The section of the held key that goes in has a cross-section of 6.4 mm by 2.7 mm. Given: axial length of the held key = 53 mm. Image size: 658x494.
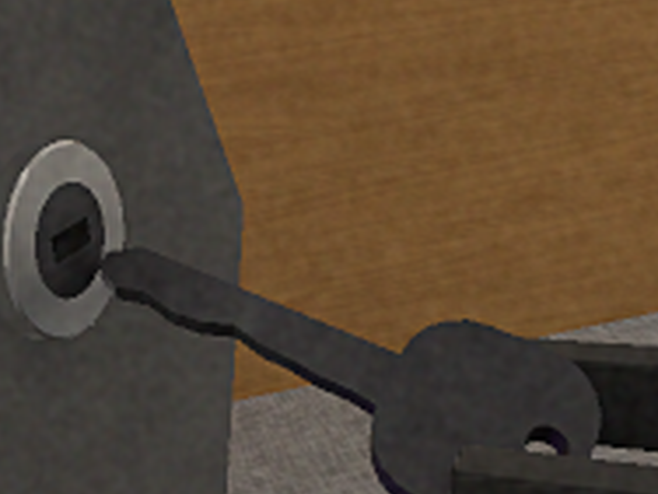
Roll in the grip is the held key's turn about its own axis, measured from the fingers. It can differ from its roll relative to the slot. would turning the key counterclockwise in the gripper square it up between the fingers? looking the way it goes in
no
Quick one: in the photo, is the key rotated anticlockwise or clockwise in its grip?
It's rotated anticlockwise in its grip.
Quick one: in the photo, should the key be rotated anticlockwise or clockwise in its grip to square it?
It should be rotated clockwise in its grip.
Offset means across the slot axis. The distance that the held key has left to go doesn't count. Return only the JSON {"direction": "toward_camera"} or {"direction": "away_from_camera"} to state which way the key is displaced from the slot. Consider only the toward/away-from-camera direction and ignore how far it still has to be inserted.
{"direction": "away_from_camera"}
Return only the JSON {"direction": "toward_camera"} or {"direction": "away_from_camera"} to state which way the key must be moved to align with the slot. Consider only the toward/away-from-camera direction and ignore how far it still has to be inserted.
{"direction": "toward_camera"}
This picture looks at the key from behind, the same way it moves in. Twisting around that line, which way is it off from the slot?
Counterclockwise.
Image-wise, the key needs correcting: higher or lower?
Higher
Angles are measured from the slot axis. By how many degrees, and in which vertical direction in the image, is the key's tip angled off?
18° up
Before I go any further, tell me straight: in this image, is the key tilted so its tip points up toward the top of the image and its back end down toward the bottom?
Yes
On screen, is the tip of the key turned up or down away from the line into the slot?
up
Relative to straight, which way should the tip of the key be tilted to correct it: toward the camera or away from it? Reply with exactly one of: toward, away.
away
